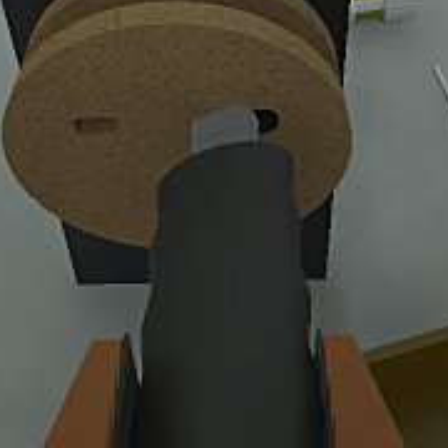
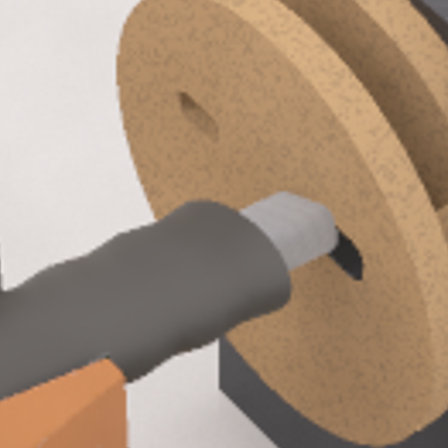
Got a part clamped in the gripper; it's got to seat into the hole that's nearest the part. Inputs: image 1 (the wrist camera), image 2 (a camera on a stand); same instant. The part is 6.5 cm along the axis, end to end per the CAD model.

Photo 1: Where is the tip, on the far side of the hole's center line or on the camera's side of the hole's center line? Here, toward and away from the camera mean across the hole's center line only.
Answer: camera's side
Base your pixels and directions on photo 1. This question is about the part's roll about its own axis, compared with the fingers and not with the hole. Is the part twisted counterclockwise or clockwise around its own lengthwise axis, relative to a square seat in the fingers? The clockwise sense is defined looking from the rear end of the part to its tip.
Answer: counterclockwise
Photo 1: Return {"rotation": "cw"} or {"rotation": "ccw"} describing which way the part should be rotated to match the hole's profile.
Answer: {"rotation": "cw"}
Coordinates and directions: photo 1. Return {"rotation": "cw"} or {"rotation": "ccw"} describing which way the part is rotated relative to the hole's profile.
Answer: {"rotation": "ccw"}
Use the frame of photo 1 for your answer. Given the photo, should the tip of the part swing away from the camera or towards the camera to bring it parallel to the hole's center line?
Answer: towards
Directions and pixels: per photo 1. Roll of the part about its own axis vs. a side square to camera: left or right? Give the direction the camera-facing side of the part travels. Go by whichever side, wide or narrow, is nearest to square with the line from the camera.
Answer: left
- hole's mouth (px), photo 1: (244, 122)
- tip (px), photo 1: (224, 121)
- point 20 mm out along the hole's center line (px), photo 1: (248, 223)
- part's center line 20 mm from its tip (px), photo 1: (224, 213)
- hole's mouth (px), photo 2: (331, 240)
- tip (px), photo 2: (308, 219)
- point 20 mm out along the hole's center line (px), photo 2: (215, 310)
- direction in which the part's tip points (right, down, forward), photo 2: [0.78, -0.43, 0.46]
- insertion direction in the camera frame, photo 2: [0.79, -0.51, 0.35]
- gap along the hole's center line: 1.0 mm
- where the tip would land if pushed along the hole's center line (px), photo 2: (313, 216)
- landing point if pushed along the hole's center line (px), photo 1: (224, 117)
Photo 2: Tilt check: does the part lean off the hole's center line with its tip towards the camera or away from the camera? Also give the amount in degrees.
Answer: 6° away
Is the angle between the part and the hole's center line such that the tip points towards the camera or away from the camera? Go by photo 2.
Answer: away
